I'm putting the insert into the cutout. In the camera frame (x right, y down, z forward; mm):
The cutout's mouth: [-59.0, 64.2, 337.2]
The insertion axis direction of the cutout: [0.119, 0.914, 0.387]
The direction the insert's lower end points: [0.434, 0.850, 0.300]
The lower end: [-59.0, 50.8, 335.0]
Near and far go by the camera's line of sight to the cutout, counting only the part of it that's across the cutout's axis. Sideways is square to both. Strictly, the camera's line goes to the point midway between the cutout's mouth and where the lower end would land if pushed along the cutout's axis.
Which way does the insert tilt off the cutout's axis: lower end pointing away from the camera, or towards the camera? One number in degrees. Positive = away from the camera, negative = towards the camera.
-8

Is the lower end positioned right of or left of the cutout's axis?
Right

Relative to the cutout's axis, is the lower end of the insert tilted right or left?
Right

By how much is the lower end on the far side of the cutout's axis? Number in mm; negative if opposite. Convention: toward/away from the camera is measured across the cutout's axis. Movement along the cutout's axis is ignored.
3
